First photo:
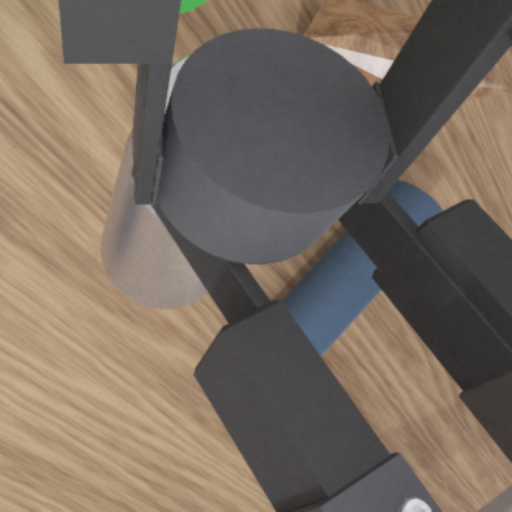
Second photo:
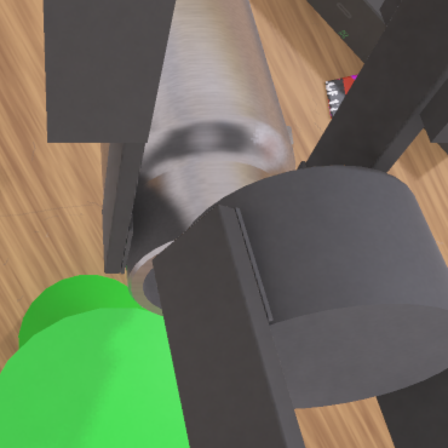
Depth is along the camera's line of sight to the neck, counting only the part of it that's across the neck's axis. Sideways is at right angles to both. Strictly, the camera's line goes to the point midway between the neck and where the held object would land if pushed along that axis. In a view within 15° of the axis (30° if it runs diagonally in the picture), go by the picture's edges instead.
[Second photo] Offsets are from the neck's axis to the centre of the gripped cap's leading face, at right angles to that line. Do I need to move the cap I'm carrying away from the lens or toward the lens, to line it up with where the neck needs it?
I need to move it away from the lens.

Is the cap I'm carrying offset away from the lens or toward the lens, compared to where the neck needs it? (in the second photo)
It's offset toward the lens.

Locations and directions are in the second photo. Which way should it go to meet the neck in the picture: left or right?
Left
